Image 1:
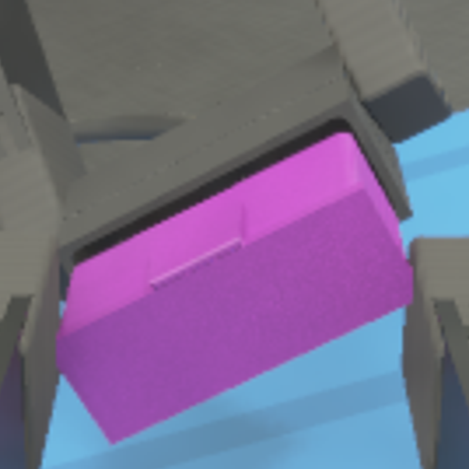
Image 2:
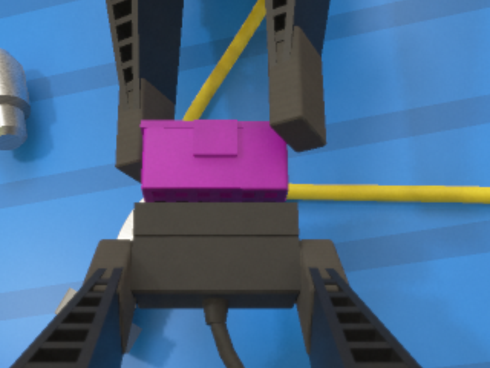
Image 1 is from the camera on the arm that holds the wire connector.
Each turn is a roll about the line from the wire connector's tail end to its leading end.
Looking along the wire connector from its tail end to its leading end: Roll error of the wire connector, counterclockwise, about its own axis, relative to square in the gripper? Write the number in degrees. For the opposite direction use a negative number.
29
